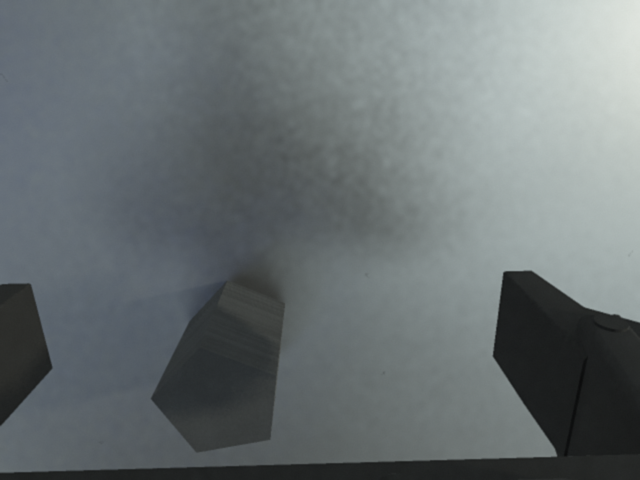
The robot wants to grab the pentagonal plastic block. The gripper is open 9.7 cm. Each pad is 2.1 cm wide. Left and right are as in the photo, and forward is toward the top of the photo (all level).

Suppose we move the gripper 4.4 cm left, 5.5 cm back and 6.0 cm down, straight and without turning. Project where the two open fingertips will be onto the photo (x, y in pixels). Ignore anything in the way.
[45, 374] and [302, 367]

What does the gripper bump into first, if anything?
The table

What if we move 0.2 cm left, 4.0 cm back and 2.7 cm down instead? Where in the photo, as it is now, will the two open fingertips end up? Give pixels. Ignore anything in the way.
[113, 399] and [438, 390]

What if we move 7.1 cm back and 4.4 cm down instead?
[152, 439] and [424, 432]
